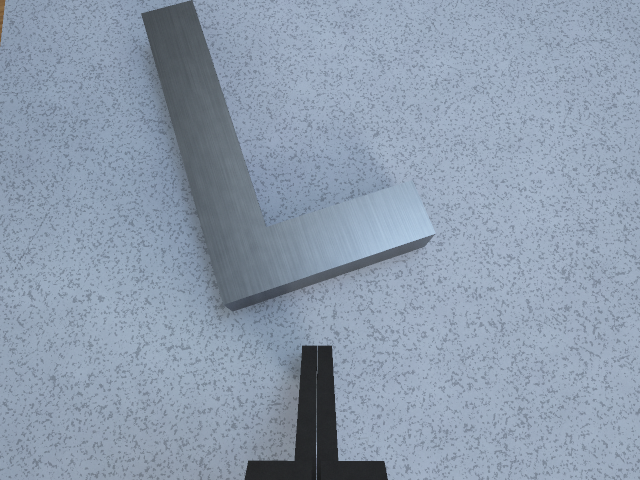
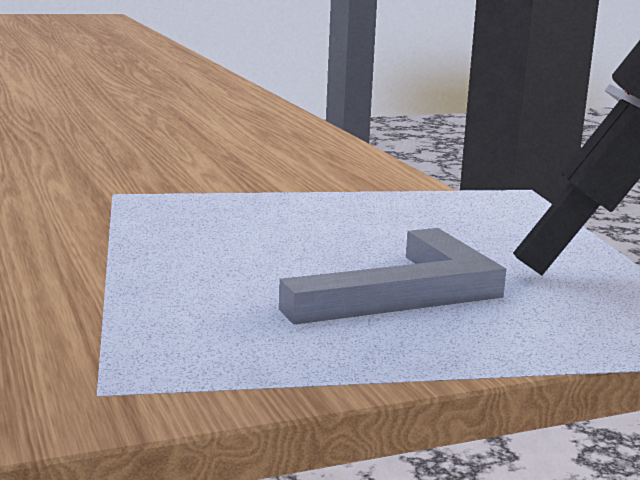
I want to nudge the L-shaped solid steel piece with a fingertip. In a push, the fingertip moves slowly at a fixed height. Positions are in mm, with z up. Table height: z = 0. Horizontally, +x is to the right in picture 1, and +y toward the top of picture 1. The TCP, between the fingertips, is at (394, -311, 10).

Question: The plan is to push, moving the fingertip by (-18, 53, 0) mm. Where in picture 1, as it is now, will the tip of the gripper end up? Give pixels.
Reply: (273, 239)

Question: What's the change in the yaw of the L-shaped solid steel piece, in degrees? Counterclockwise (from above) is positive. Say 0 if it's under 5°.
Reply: 0
